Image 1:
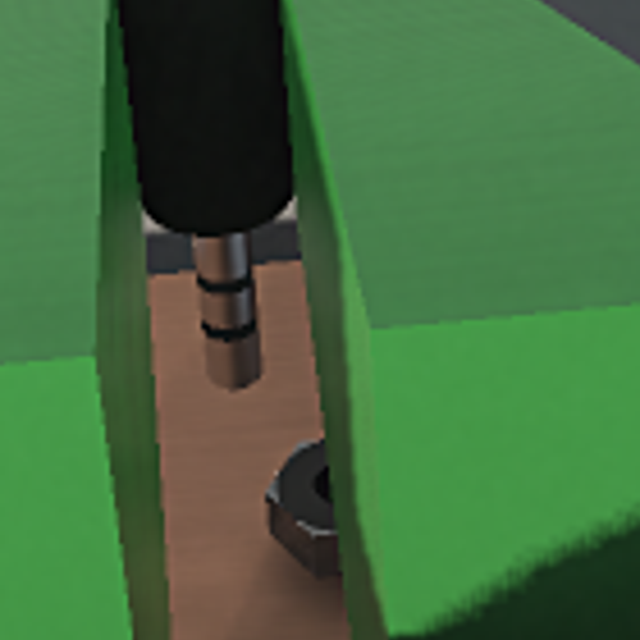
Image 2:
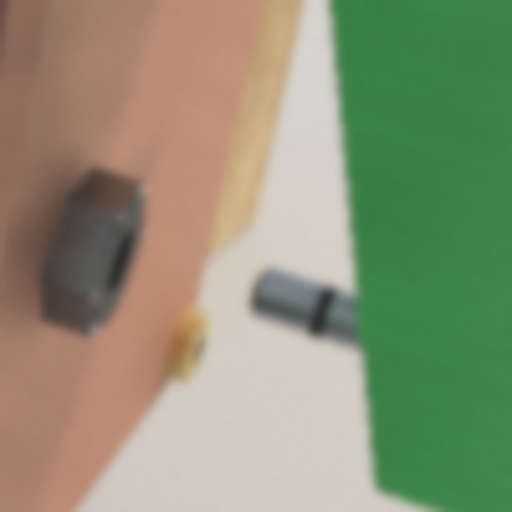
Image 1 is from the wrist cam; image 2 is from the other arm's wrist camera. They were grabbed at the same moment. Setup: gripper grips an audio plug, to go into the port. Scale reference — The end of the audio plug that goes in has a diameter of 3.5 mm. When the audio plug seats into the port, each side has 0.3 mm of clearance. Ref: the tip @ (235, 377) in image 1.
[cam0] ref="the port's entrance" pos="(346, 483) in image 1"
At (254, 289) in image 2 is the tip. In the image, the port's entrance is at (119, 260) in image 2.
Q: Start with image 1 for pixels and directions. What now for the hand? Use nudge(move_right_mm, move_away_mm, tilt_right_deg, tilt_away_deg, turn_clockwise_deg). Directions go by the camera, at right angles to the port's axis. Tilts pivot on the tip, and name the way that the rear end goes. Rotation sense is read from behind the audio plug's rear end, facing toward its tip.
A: nudge(6.3, -2.1, 0, 0, 0)
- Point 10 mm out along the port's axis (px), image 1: (337, 358)
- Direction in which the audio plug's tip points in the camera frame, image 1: [0.10, 0.85, 0.52]
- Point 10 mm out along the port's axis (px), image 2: (272, 311)
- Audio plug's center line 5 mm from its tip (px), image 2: (329, 314)
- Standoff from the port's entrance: 7.4 mm
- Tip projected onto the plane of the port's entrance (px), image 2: (145, 253)
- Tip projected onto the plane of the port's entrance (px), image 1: (244, 468)
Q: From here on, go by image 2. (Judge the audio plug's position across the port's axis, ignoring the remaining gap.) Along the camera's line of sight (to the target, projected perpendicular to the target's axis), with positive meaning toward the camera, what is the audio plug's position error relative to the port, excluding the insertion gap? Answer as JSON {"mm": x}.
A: {"mm": -6.6}
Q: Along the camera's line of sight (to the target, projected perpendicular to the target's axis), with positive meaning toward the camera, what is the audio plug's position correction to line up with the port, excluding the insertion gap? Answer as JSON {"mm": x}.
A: {"mm": 6.6}
